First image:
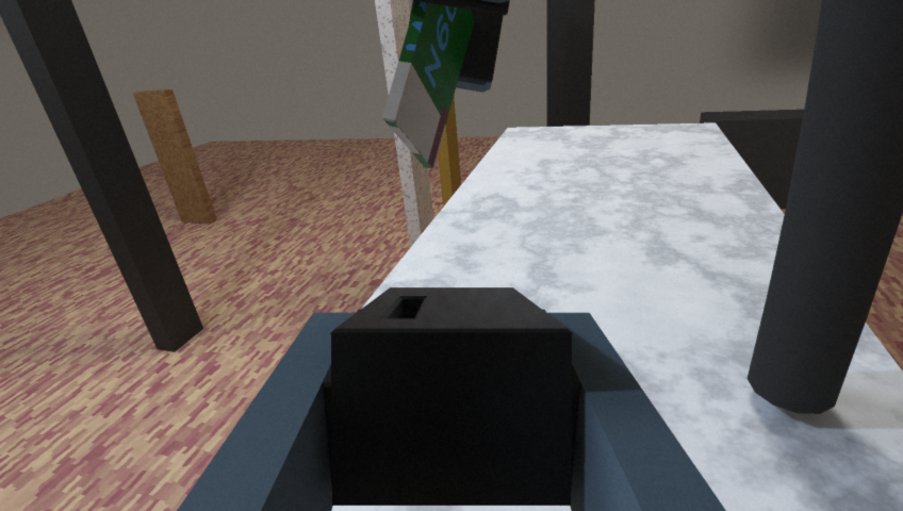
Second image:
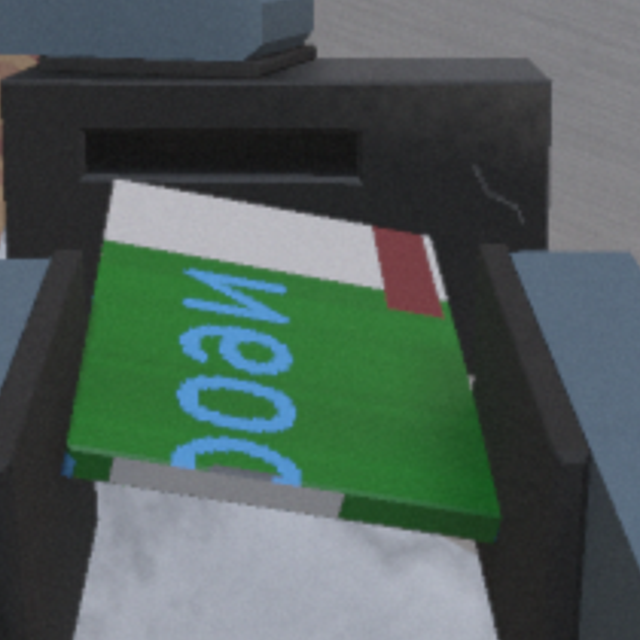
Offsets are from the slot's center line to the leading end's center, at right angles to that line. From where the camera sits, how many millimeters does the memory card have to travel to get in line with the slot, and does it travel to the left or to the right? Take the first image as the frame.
0.7 mm, to the left

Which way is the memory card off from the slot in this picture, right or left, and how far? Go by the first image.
Right, 0.7 mm

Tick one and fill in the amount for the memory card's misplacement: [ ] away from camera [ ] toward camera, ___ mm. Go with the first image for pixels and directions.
Away from camera, 7.0 mm

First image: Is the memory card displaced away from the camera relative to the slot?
Yes

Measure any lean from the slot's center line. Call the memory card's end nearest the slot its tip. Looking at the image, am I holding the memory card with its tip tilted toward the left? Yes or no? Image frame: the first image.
Yes

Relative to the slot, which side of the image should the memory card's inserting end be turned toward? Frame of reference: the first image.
Right

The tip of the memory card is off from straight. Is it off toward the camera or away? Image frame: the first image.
toward

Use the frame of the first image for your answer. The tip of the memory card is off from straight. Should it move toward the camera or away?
away
